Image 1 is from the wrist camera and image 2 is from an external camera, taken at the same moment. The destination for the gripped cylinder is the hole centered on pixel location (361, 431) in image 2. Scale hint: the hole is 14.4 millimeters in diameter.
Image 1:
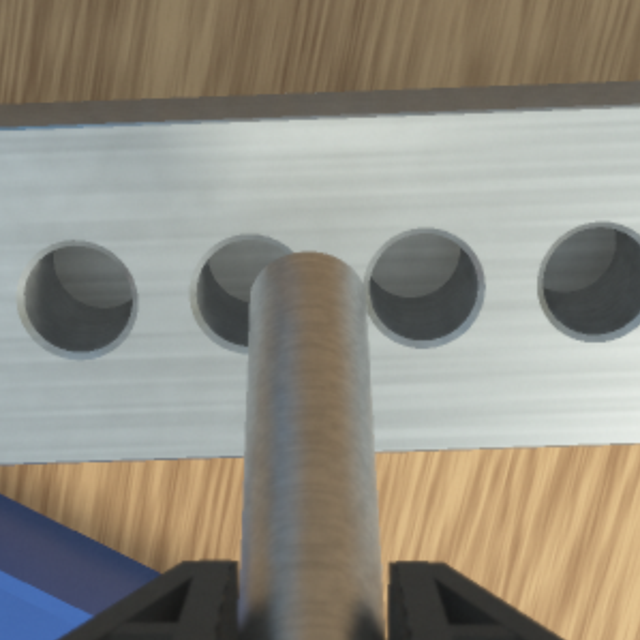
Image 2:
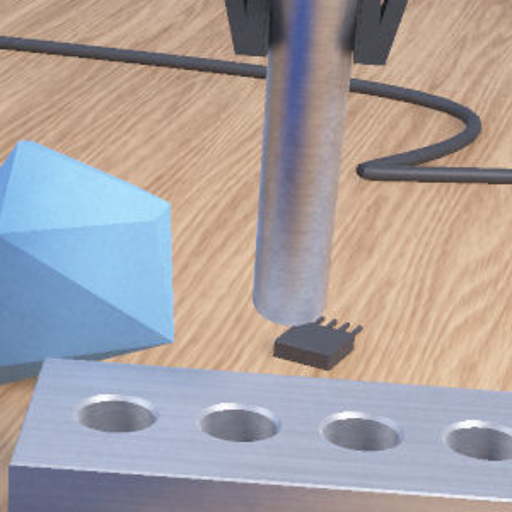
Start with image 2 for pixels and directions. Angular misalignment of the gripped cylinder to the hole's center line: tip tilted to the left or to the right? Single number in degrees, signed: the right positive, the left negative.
-1

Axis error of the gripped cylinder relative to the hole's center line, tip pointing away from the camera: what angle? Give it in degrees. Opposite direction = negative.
22
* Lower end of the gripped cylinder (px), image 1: [308, 301]
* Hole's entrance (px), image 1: [424, 289]
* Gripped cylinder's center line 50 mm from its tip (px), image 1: [311, 599]
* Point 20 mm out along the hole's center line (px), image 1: [435, 323]
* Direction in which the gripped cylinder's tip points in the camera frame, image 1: [0.00, -0.66, 0.76]
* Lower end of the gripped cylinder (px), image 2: [289, 299]
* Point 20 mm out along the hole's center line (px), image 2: [371, 332]
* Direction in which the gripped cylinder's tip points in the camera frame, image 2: [-0.04, 0.74, 0.67]
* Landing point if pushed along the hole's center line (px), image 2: [280, 415]
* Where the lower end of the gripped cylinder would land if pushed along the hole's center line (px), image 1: [307, 262]

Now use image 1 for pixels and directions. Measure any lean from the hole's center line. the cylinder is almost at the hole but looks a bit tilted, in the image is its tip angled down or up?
its tip is angled up.

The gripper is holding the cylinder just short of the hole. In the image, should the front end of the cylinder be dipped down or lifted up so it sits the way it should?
down
